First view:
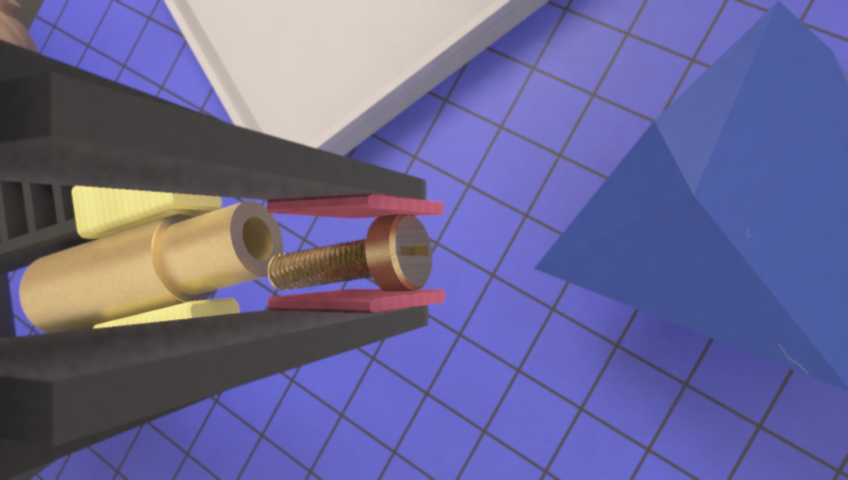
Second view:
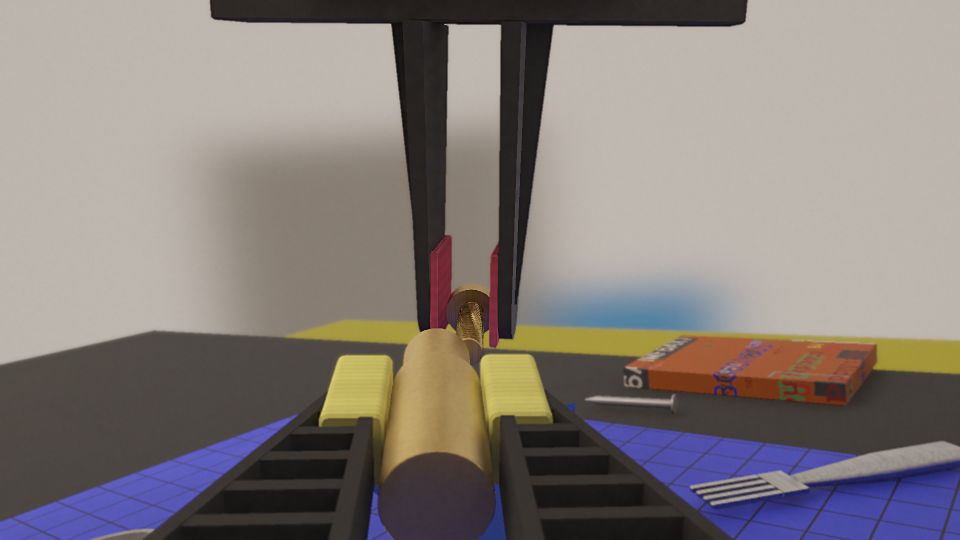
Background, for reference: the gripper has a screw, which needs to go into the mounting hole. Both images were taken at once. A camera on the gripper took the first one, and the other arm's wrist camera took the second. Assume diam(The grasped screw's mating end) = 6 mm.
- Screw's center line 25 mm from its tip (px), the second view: [471, 306]
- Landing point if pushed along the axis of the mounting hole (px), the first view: [263, 276]
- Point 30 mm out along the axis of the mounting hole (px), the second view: [436, 309]
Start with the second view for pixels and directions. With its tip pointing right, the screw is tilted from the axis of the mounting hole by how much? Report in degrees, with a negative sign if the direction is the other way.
-4.2
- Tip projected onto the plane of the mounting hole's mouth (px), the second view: [469, 357]
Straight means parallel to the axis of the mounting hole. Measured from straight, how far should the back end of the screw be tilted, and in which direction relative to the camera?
2.6°, away from the camera
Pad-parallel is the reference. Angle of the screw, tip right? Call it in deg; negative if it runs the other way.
7.2
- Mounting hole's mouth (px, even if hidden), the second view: [436, 359]
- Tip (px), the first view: [279, 272]
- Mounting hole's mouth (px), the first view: [258, 238]
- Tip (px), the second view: [468, 351]
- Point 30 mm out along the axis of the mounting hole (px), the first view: [417, 193]
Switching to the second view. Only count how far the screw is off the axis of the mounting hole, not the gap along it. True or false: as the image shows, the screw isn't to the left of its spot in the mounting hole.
True
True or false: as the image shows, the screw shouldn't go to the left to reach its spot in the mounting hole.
False
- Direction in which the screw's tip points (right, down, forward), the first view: [-0.86, 0.15, 0.49]
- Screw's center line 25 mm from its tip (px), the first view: [412, 250]
